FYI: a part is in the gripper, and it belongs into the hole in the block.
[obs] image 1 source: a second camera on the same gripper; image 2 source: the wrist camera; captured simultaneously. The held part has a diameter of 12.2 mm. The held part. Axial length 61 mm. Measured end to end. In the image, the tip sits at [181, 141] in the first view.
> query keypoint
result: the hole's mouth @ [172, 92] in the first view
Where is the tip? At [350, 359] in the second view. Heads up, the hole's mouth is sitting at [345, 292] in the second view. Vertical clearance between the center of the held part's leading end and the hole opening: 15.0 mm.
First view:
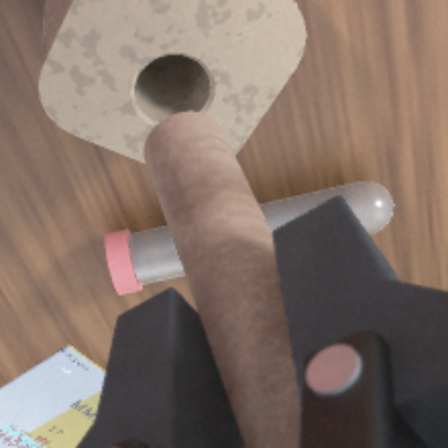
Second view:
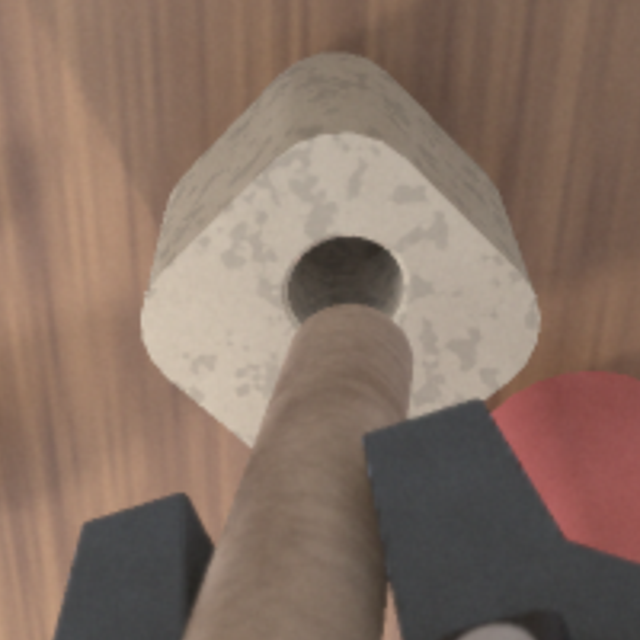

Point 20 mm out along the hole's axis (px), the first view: [185, 160]
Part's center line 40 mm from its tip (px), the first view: [268, 349]
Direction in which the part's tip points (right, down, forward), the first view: [-0.21, -0.72, 0.66]
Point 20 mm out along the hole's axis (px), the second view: [351, 384]
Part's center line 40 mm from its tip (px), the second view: [301, 567]
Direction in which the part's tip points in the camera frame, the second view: [0.24, -0.47, 0.85]
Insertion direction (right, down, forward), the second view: [0.12, -0.58, 0.81]
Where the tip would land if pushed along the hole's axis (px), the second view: [346, 293]
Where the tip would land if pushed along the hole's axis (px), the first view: [172, 92]
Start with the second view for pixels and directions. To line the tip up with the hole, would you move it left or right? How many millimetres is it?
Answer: 0.0 mm
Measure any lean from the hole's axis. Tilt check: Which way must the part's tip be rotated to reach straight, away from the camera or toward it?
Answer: The tip must be rotated 8° toward the camera.
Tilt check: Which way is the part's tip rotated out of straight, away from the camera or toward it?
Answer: The tip is rotated 8° away from the camera.
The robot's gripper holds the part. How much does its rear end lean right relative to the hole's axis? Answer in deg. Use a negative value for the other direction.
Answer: -6
